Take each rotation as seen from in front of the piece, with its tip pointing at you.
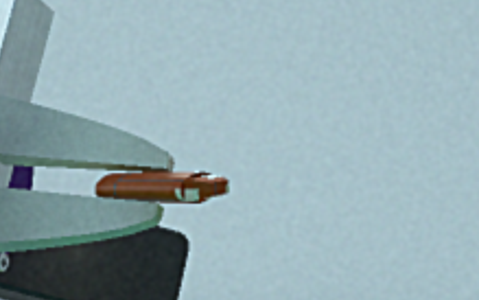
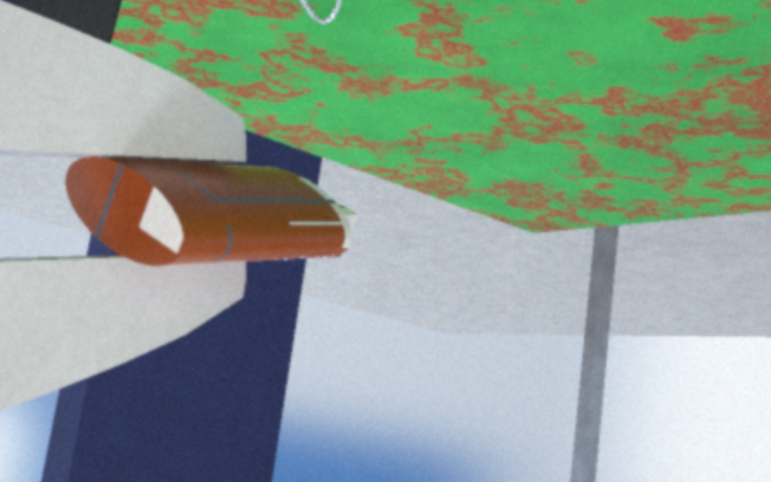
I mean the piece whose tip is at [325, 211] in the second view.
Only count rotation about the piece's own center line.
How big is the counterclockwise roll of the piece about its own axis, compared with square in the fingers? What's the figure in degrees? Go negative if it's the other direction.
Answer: 26.6
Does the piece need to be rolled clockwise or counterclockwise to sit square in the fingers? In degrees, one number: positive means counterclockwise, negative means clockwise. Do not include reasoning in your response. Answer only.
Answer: -26.6
